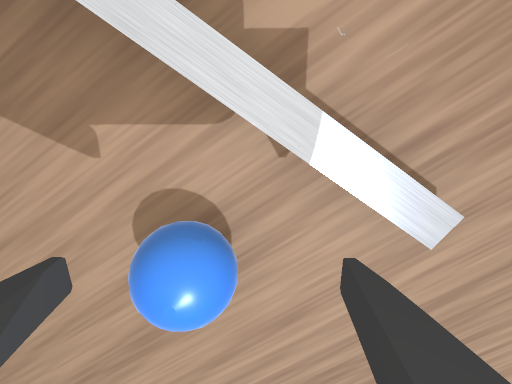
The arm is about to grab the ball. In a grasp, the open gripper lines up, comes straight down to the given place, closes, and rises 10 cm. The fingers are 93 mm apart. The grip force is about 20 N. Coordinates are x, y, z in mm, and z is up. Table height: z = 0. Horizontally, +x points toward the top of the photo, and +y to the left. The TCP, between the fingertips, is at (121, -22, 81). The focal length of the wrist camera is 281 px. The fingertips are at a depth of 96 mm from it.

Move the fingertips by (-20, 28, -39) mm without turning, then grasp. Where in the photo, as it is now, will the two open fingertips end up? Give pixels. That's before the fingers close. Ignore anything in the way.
(72, 259) and (259, 260)

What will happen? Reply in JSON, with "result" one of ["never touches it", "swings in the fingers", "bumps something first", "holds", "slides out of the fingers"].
{"result": "slides out of the fingers"}
